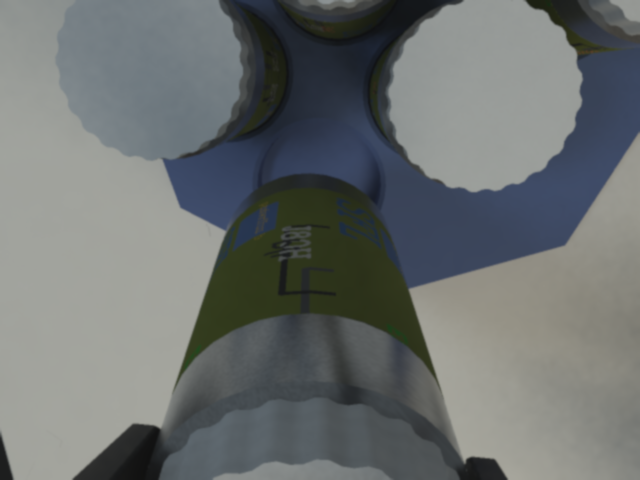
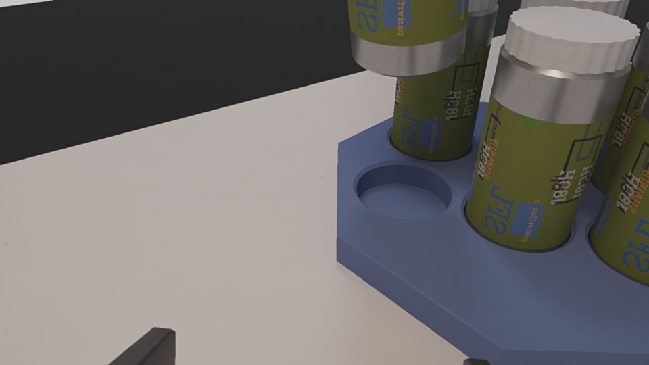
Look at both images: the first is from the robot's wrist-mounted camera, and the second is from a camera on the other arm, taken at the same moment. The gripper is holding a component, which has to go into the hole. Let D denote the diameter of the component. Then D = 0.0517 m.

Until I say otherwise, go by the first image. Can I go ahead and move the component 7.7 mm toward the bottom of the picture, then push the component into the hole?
Not yet. That move goes the wrong way. Swing the component's tail end 3 degrees left and 9 degrees toward the top of the picture, pivoting on its leading end. Move the component 7.7 mm toward the top of the picture. Then guide it straight in.
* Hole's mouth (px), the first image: [318, 185]
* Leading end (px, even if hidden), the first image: [308, 251]
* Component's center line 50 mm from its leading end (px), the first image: [307, 338]
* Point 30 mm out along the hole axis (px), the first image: [315, 198]
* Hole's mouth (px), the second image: [403, 187]
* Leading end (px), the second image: [407, 51]
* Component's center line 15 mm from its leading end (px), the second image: [407, 20]
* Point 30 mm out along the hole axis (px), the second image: [409, 141]
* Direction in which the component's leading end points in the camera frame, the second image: [0.11, 0.74, 0.66]
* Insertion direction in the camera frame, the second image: [0.00, 0.82, 0.57]
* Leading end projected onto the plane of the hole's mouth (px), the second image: [392, 191]
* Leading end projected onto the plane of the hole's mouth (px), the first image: [319, 203]

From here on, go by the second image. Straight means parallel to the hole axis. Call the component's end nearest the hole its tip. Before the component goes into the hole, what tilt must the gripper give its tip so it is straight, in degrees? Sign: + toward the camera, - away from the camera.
+8°

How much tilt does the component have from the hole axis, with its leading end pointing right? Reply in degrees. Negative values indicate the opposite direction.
5

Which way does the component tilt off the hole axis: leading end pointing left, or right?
Right
